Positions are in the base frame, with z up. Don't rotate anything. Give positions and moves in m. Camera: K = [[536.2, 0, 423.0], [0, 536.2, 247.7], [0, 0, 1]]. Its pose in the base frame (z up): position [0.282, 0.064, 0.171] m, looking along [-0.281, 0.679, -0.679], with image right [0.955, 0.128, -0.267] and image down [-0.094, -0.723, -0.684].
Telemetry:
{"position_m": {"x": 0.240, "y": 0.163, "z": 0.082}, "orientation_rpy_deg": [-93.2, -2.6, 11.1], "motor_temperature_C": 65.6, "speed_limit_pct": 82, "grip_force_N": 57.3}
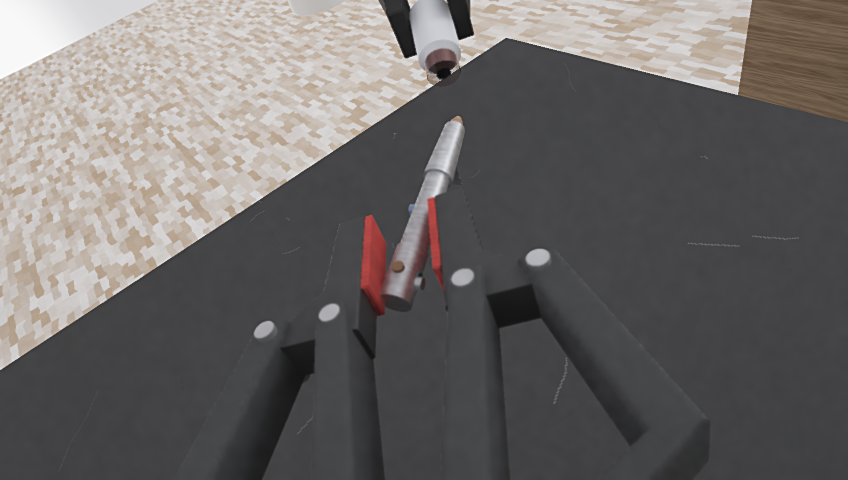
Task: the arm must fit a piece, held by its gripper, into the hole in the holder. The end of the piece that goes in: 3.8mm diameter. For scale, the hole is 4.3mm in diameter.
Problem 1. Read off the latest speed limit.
82%
